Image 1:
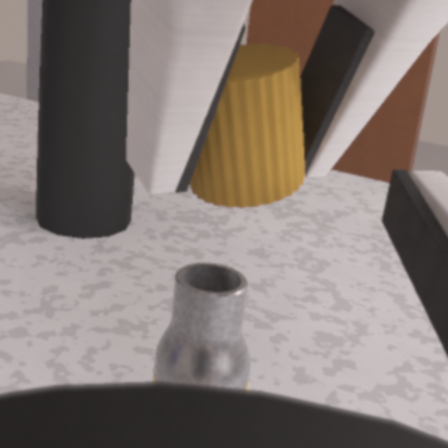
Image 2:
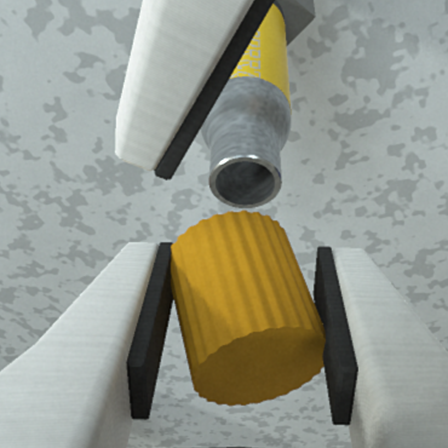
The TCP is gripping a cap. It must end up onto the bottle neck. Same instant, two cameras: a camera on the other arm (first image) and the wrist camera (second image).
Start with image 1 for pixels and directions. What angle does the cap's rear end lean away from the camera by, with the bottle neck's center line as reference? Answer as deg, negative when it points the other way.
-10
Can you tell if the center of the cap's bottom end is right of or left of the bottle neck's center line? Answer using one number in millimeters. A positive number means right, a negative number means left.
4.5
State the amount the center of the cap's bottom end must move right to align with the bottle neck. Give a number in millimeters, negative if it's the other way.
-4.5
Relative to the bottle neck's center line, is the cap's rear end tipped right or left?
left
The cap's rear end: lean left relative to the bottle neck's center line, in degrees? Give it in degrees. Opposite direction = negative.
11
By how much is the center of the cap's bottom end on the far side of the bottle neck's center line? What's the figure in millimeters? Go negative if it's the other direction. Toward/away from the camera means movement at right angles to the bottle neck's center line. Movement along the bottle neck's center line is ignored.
-1.0
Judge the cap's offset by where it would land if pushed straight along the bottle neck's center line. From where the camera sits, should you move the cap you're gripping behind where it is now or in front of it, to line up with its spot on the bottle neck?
Behind
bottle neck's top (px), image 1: (211, 277)
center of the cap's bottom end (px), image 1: (246, 179)
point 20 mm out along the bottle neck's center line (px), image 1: (222, 181)
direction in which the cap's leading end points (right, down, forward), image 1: [0.14, 0.89, 0.43]
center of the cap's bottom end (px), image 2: (227, 255)
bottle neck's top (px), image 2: (245, 183)
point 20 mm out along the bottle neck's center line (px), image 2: (244, 263)
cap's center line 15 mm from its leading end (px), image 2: (250, 327)
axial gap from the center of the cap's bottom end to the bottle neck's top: 21.2 mm
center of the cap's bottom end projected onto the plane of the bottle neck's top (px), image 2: (230, 170)
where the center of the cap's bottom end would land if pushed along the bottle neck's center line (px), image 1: (234, 283)
